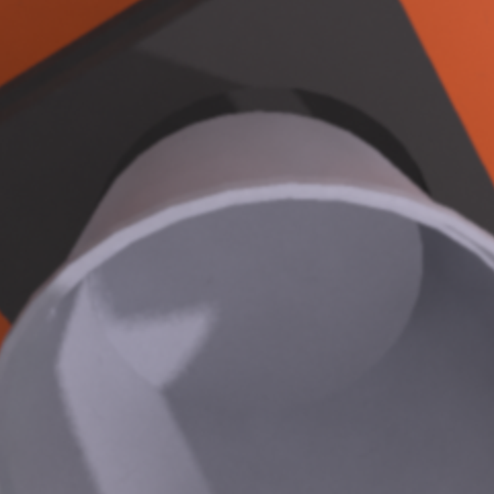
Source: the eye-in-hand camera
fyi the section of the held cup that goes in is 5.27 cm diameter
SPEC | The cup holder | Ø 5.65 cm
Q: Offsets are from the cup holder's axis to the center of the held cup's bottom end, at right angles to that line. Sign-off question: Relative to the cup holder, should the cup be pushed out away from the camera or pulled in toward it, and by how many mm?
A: Out away from the camera, 2 mm
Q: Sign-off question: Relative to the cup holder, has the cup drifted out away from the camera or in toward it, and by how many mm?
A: In toward the camera, 2 mm
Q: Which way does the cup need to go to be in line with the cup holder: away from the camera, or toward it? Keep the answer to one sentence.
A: It needs to go away from the camera.
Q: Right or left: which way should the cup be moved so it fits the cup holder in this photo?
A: right
